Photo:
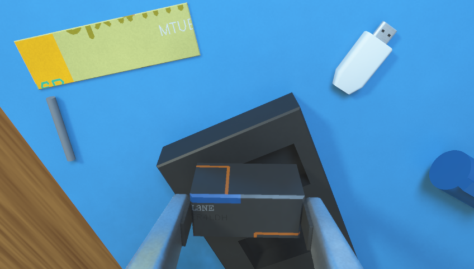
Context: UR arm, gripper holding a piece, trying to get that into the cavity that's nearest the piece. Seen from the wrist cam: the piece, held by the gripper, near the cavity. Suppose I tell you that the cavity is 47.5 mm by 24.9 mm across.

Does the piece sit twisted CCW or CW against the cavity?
It sits twisted 24° CW.
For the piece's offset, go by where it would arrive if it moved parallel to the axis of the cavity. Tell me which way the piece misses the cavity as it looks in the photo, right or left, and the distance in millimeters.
Left, 5 millimeters
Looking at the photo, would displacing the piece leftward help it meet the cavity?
No
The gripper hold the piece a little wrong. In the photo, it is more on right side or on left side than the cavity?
Left side
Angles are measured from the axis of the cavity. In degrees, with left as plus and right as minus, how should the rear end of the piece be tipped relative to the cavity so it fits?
-3°
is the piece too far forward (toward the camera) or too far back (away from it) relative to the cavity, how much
too far forward, 2 mm
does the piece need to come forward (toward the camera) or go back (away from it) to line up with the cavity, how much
back, 2 mm
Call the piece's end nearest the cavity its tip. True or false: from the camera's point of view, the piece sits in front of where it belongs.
True
